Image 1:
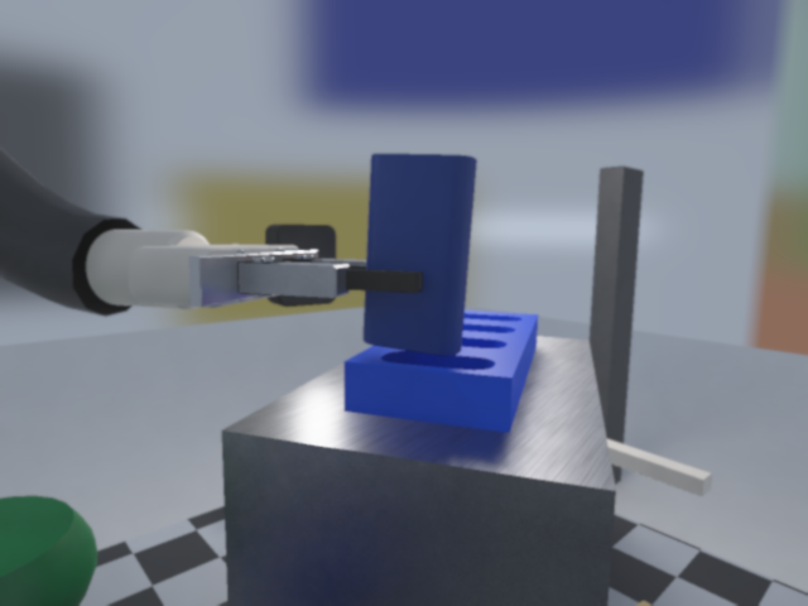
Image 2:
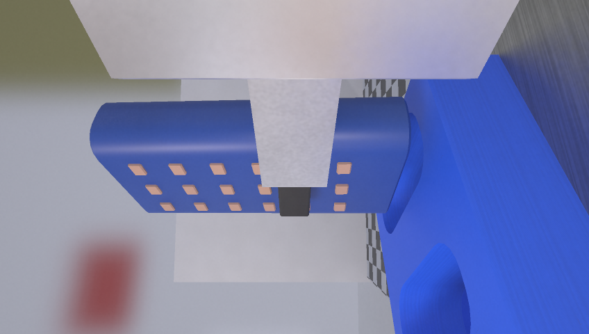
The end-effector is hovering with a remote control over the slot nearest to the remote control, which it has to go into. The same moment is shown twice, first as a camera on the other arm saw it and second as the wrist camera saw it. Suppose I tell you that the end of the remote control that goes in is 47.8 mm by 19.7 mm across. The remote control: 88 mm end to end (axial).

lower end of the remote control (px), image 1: (411, 345)
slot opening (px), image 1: (437, 359)
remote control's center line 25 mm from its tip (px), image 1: (414, 294)
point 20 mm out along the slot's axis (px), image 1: (438, 317)
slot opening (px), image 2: (397, 178)
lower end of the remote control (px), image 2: (393, 161)
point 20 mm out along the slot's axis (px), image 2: (341, 178)
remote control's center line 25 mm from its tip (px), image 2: (315, 162)
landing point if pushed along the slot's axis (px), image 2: (409, 161)
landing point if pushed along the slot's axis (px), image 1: (411, 356)
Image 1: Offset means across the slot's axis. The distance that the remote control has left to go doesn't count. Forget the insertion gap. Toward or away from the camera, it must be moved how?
Toward the camera
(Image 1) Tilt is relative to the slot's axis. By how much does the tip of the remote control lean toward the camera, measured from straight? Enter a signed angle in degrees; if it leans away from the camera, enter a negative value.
-3°
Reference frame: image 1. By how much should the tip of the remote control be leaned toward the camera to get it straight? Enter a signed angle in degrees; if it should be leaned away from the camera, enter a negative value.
3°
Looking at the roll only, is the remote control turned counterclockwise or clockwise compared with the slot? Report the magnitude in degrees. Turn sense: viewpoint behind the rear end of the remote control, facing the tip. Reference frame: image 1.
3 degrees clockwise
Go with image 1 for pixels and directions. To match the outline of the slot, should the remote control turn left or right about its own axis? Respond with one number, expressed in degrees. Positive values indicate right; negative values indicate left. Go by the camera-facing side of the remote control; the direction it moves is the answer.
3
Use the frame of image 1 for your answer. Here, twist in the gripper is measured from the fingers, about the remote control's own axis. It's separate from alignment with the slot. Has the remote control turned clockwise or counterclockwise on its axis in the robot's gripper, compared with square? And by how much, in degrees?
3 degrees clockwise
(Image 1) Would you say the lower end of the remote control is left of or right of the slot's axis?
left
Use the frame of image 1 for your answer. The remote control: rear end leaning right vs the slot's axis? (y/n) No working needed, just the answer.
yes
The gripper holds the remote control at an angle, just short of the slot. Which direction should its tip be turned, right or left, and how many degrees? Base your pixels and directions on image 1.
Right, 3 degrees
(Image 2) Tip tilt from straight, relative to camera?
4° toward the camera.
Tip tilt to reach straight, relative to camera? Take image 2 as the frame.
4° away from the camera.
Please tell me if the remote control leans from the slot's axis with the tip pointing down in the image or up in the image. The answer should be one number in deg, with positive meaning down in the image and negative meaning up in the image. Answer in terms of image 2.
0
